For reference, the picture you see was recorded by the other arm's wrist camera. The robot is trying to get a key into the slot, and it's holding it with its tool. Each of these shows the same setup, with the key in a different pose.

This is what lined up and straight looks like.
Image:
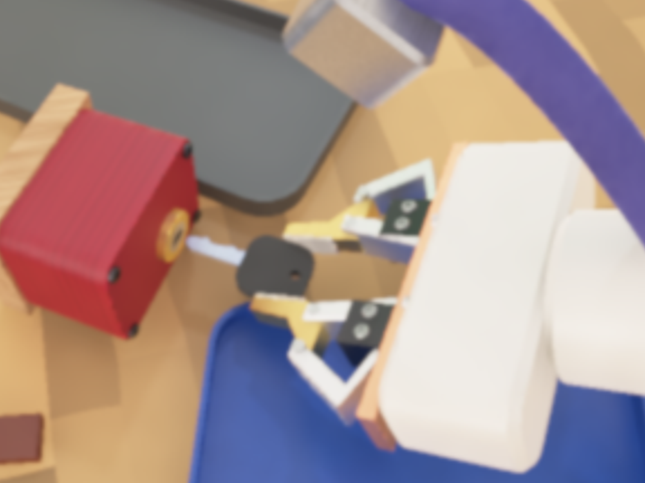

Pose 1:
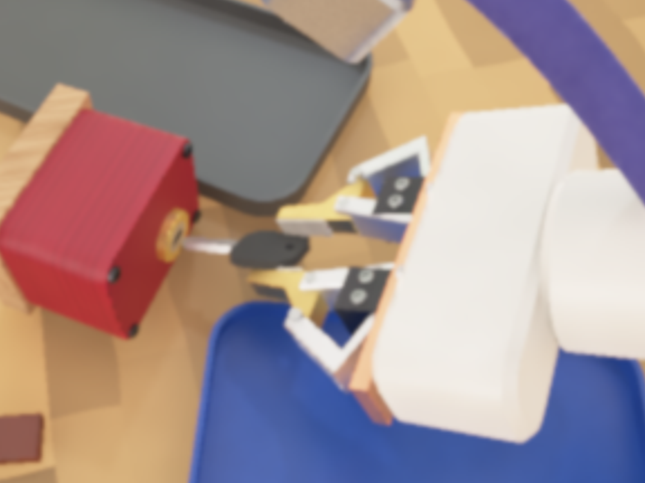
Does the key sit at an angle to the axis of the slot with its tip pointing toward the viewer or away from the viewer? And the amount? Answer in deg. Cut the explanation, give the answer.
12 degrees away
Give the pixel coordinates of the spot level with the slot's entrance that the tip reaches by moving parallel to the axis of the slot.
[177, 239]
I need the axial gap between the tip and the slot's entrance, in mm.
2.6

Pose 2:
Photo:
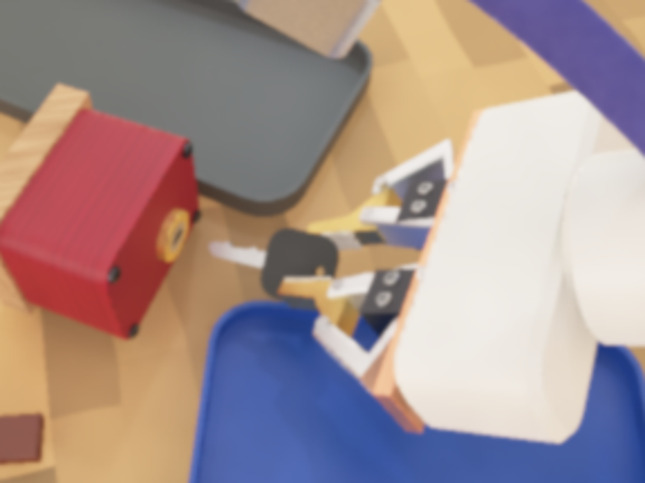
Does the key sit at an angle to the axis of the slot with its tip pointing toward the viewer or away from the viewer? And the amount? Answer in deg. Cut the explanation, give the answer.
9 degrees away
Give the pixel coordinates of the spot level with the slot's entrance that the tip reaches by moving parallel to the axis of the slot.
[177, 234]
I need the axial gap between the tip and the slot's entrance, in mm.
14.4

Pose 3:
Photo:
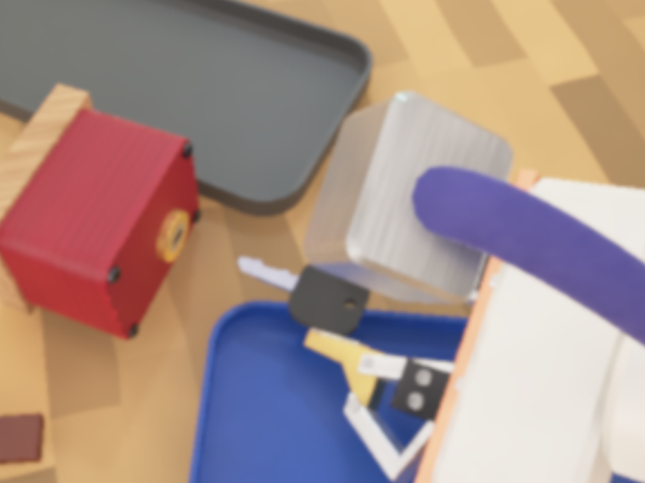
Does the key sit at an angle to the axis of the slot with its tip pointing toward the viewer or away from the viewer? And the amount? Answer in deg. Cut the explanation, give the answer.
0 degrees
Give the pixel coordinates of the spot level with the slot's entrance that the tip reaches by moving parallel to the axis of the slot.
[176, 239]
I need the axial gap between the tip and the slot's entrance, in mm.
27.4

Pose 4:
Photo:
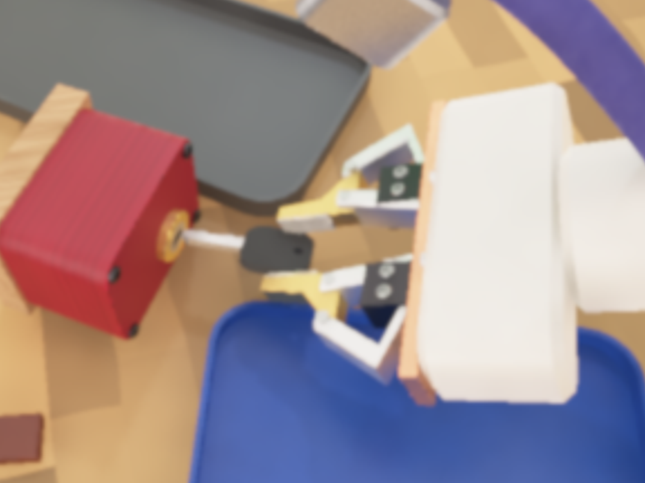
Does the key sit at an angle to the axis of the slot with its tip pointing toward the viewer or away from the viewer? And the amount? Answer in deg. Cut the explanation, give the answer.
6 degrees toward
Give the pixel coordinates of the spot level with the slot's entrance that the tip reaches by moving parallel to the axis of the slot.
[176, 232]
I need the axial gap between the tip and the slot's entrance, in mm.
3.0

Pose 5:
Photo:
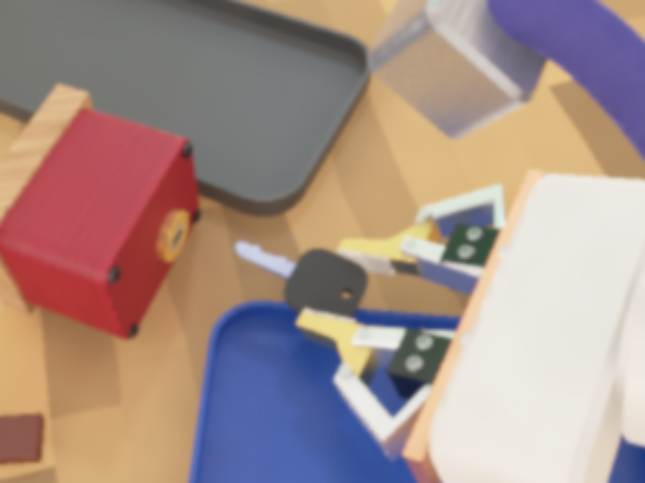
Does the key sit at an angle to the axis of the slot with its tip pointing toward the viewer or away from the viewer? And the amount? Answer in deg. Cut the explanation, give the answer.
2 degrees away
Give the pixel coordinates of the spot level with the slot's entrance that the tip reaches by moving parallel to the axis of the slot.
[177, 226]
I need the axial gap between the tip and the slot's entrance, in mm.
25.5

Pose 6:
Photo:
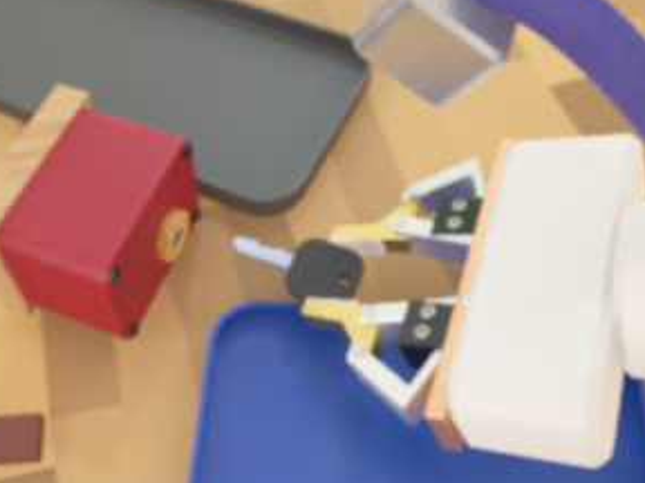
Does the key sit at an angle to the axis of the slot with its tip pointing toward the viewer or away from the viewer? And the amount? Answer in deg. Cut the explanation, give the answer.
2 degrees toward
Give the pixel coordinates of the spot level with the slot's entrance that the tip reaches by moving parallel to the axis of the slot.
[184, 224]
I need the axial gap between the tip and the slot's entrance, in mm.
22.2

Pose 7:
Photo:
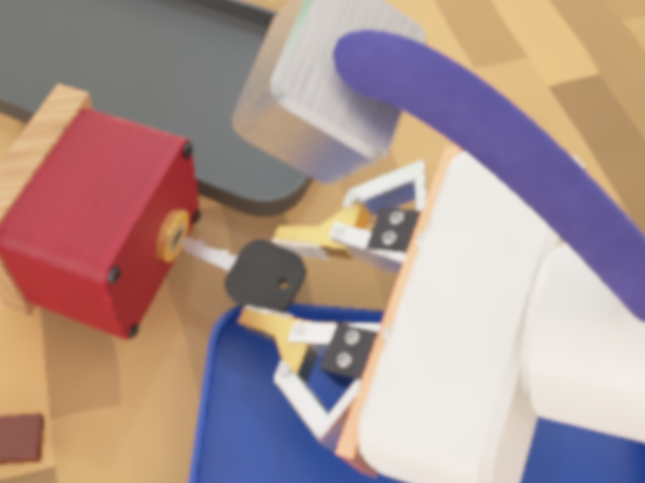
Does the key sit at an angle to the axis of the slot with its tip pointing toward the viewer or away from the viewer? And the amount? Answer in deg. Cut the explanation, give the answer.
7 degrees away
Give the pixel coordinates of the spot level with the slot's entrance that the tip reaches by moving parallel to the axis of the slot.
[178, 239]
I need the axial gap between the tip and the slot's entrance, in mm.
2.5
